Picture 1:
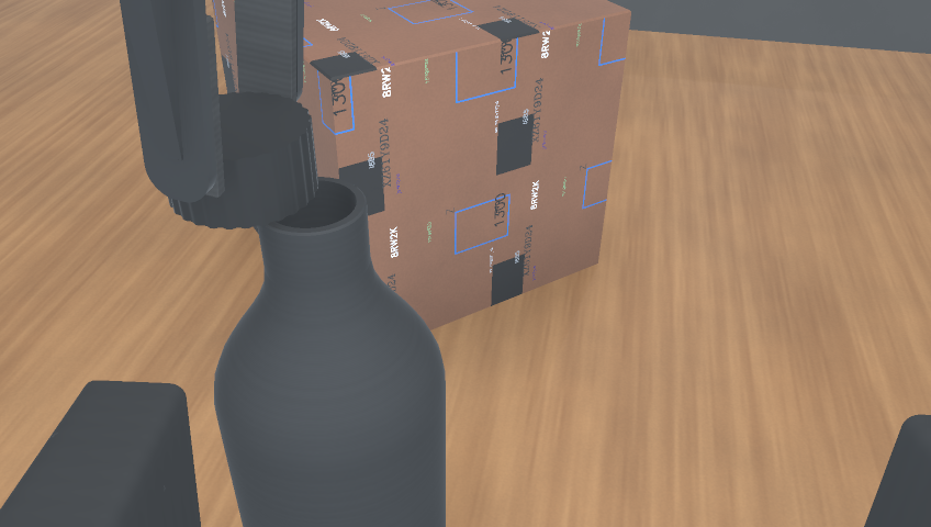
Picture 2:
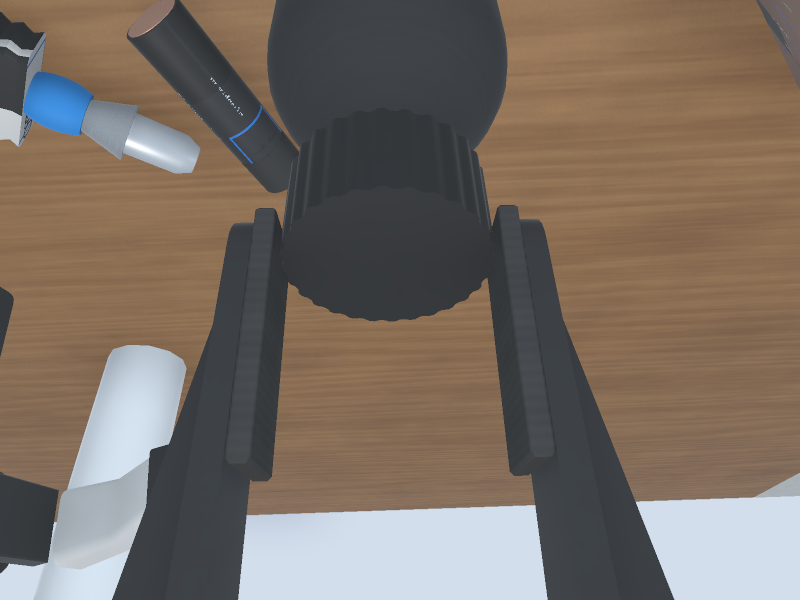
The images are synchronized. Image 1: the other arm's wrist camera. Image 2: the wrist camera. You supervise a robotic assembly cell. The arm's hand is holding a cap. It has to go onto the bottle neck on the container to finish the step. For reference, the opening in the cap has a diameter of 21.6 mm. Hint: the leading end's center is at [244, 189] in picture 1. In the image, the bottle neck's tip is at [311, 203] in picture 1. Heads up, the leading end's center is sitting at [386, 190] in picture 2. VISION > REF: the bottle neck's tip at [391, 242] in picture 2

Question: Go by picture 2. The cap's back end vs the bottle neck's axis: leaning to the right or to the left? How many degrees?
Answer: 0.0°
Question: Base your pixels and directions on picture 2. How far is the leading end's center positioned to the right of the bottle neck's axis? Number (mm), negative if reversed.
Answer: -0.5
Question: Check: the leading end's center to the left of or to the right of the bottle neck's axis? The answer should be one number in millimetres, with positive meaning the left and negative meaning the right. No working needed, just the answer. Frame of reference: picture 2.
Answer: 0.5
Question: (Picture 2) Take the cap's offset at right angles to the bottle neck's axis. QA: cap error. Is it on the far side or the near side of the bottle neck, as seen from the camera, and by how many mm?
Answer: Near side, 12.6 mm
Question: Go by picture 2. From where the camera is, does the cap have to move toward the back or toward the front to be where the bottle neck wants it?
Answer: back
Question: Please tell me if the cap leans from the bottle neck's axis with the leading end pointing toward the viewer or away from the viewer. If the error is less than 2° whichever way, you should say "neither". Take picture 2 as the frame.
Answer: neither
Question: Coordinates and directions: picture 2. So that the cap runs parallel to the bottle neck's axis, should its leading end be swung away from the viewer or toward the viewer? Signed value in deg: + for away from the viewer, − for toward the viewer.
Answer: 0.0
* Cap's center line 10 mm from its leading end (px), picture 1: [236, 140]
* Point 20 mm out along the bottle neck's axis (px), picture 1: [299, 101]
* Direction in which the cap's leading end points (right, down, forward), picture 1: [-0.01, 0.81, 0.59]
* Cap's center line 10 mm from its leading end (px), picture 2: [387, 245]
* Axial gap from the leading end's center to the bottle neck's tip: 1.4 mm
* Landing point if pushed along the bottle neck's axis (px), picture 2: [386, 183]
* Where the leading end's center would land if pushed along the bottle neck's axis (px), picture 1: [245, 195]
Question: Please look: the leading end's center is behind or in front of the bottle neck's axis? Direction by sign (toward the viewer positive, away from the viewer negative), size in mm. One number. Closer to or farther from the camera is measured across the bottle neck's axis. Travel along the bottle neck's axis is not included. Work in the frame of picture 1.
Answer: -5.5
